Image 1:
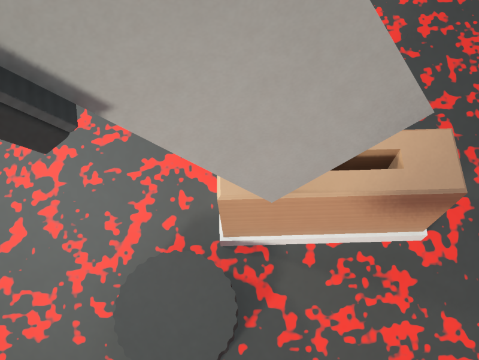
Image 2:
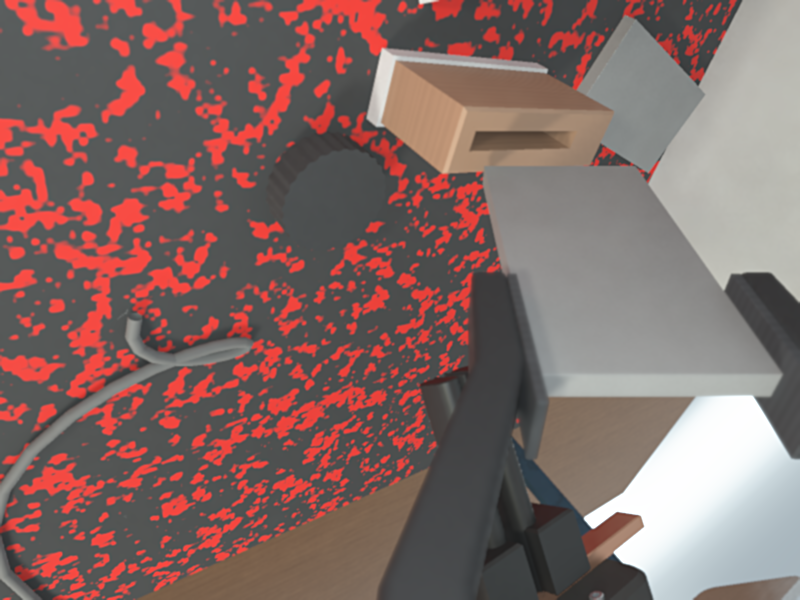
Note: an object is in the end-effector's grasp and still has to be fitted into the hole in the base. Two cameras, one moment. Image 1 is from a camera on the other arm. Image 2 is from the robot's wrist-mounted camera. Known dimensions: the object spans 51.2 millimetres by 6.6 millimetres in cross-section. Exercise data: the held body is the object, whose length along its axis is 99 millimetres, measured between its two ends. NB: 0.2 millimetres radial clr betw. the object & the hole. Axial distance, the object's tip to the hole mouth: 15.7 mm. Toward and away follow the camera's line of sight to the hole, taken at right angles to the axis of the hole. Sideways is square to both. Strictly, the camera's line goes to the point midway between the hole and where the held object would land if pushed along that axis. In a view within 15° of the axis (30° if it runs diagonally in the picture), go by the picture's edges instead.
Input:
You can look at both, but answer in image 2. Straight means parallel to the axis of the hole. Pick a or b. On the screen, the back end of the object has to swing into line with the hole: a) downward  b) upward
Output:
b
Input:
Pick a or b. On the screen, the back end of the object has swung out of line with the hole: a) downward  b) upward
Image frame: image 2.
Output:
a
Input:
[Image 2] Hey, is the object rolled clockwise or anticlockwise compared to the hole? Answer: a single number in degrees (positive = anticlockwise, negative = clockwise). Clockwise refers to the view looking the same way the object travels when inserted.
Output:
15
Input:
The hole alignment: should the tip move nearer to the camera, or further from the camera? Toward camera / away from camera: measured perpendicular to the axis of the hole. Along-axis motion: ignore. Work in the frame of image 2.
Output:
nearer
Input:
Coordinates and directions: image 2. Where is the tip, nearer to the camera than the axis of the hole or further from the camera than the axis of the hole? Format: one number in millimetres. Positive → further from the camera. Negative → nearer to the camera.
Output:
4.9
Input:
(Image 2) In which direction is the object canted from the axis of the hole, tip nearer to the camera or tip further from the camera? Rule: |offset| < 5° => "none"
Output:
further
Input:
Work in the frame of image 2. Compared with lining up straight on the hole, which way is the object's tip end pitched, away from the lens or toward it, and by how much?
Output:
Away from the lens, 31°
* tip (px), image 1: x=342, y=151
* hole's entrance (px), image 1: x=321, y=160
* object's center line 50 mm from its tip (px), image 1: x=243, y=64
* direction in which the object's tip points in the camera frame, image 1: [0.56, 0.29, 0.78]
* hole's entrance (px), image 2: x=526, y=140
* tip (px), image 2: x=558, y=174
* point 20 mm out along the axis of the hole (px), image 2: x=566, y=167
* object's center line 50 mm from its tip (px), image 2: x=595, y=256
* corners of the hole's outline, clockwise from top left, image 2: x=475, y=131, x=577, y=130, x=569, y=148, x=468, y=151
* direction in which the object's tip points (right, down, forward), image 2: [0.00, -0.61, 0.80]
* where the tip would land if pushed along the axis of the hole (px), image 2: x=527, y=153
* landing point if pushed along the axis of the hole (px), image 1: x=333, y=175
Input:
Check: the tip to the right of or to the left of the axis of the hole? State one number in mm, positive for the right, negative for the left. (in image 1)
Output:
5.0
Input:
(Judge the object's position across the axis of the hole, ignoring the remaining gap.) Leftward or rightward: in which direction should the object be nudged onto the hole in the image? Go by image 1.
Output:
Leftward
